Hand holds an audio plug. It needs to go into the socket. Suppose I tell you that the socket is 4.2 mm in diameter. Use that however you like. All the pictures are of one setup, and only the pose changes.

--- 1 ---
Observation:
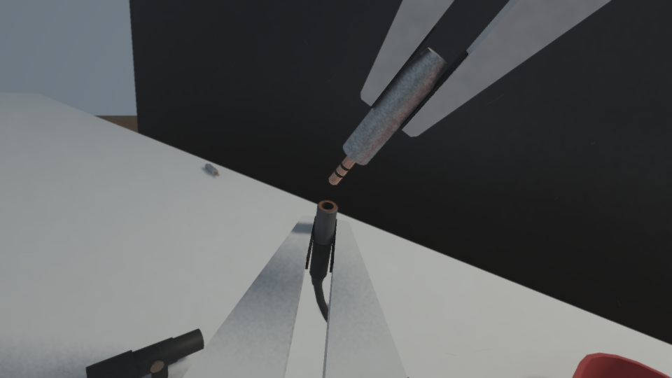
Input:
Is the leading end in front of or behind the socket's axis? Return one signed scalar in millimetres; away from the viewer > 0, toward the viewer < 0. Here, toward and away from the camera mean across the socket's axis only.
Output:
5.6

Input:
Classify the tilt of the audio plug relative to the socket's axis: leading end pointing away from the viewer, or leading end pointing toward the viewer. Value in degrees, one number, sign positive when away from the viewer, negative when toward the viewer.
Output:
4.5

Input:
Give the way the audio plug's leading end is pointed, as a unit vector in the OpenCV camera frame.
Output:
[-0.55, 0.64, 0.54]

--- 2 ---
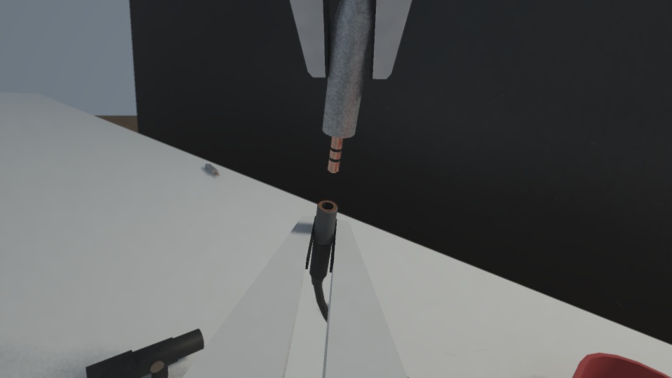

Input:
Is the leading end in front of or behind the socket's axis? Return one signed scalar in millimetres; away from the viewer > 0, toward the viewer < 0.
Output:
1.3

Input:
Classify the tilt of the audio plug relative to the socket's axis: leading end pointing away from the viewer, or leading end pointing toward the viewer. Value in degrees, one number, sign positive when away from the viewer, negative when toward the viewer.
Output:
0.0

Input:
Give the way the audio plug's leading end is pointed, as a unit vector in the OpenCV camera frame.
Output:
[-0.13, 0.83, 0.55]

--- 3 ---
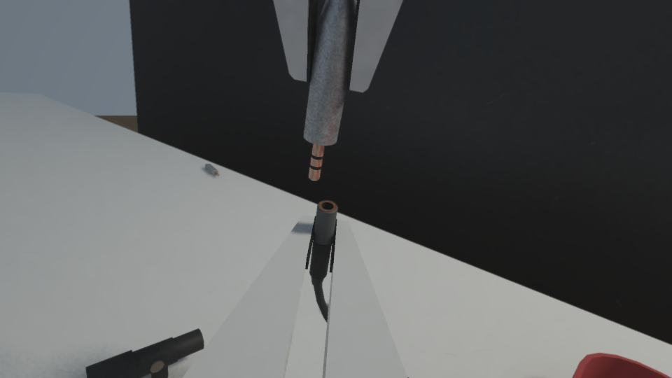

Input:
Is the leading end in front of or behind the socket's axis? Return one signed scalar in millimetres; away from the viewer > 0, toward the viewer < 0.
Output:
-2.6

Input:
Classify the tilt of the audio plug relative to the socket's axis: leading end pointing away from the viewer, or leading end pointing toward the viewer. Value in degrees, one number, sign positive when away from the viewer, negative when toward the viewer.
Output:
-1.3

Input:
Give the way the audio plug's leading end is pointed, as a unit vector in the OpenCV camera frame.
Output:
[-0.17, 0.83, 0.53]

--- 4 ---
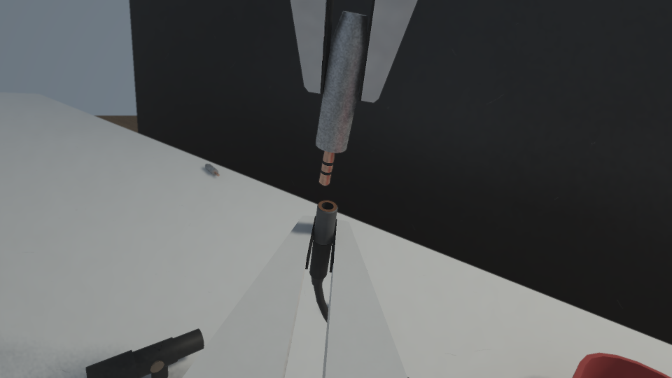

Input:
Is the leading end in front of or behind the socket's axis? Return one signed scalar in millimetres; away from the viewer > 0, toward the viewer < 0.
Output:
2.1

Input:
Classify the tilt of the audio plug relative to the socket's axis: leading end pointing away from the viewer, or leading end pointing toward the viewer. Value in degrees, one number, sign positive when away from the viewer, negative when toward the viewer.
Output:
-1.9

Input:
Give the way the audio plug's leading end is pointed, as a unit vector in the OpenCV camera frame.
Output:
[-0.17, 0.84, 0.52]

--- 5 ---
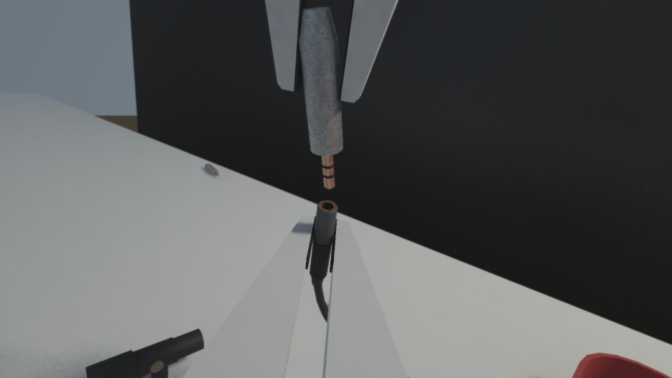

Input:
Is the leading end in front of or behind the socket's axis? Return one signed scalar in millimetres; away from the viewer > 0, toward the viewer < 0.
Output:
-1.0

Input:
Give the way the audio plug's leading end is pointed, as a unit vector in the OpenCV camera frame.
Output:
[0.05, 0.83, 0.55]

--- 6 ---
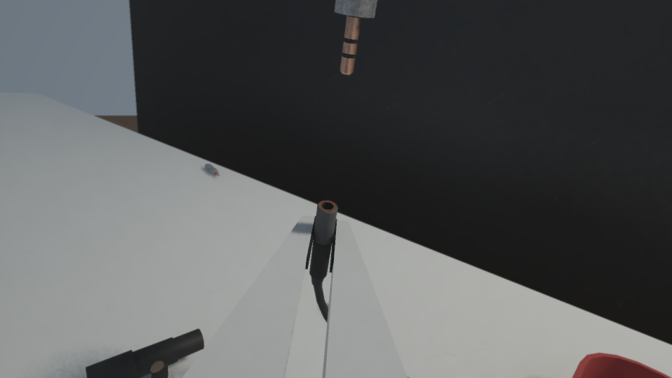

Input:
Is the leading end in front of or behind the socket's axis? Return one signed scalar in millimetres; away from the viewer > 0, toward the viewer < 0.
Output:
0.0

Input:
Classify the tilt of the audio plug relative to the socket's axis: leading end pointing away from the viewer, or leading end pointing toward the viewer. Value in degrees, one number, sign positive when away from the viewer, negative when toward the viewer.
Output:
0.0

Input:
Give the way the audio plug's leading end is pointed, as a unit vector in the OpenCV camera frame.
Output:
[-0.13, 0.83, 0.55]

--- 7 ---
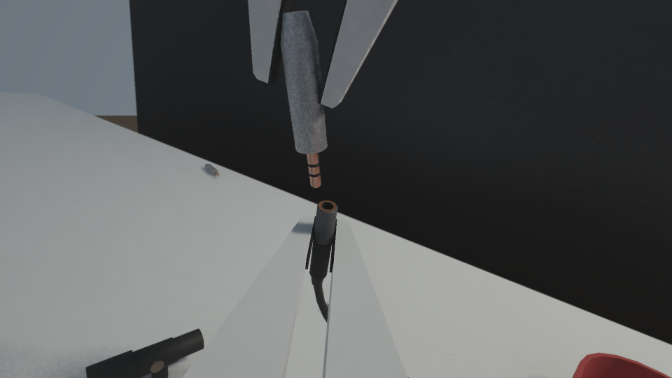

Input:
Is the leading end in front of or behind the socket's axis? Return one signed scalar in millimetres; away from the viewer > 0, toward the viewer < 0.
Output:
1.0

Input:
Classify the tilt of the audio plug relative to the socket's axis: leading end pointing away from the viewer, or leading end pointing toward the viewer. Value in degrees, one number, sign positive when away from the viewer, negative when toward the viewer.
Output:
-1.9

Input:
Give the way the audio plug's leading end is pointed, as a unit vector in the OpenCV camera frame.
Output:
[0.07, 0.85, 0.52]

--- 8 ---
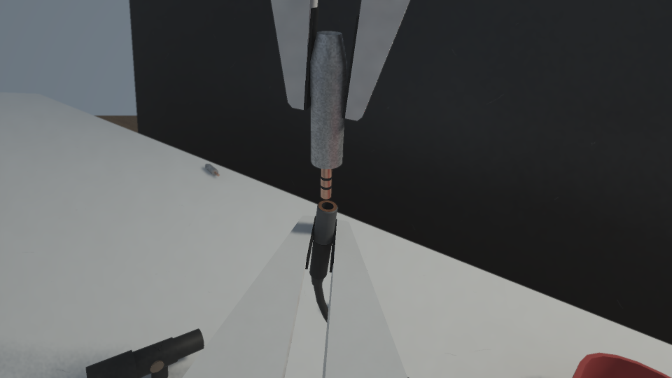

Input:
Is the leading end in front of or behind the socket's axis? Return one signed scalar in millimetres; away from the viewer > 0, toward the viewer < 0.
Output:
0.9

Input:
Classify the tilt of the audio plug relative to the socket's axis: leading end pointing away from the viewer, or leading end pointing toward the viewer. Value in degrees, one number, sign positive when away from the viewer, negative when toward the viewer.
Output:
0.6

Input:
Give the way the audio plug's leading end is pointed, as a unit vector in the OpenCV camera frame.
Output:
[-0.03, 0.83, 0.56]
